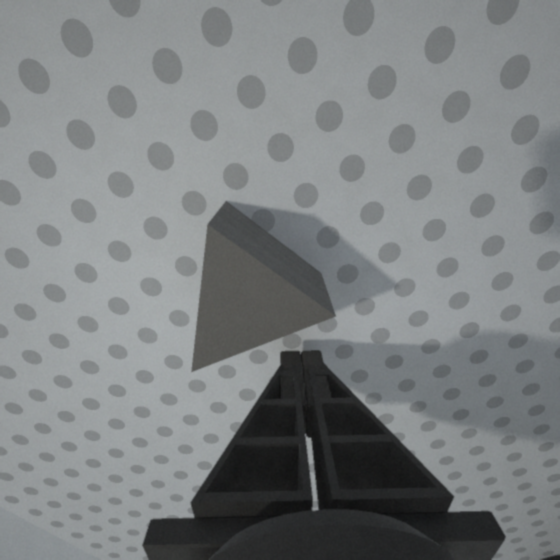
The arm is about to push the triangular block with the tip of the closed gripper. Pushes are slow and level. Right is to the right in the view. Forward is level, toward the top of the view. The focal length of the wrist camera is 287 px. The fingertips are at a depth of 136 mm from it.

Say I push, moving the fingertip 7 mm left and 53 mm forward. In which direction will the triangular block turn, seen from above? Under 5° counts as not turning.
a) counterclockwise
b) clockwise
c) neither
a
